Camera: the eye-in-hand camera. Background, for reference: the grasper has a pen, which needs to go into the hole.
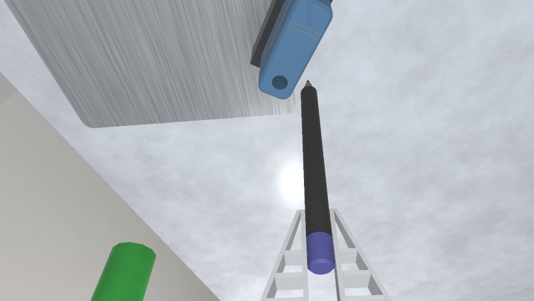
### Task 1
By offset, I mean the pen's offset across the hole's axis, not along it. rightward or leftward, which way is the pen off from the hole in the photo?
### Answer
rightward

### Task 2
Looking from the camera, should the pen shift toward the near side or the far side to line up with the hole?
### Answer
Far side

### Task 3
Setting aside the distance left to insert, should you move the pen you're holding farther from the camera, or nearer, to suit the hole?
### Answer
Farther
